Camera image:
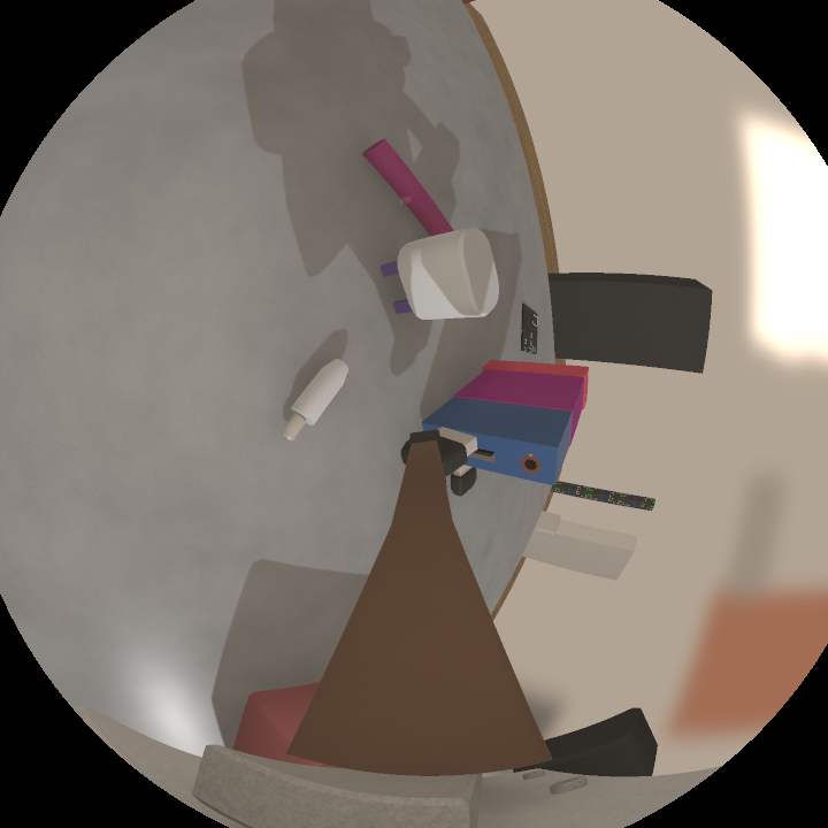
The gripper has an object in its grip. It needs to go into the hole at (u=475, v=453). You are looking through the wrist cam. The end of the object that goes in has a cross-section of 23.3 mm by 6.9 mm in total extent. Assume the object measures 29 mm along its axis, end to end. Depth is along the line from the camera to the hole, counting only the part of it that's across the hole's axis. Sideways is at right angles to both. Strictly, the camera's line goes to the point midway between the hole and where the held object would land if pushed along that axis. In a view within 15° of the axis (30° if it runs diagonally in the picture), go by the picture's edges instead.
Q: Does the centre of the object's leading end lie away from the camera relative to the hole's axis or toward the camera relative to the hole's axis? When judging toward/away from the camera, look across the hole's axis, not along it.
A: Toward
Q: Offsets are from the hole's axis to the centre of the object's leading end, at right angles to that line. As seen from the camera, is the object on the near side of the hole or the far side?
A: near
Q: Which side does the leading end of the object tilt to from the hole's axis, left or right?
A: Right
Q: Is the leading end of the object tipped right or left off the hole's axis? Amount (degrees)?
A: 11.1° right
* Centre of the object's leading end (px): (459, 437)
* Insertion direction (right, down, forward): [0.57, -0.43, 0.70]
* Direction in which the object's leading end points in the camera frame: [0.73, -0.34, 0.59]
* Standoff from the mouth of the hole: 14 mm
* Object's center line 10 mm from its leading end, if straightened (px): (449, 447)
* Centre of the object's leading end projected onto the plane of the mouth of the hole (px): (472, 423)
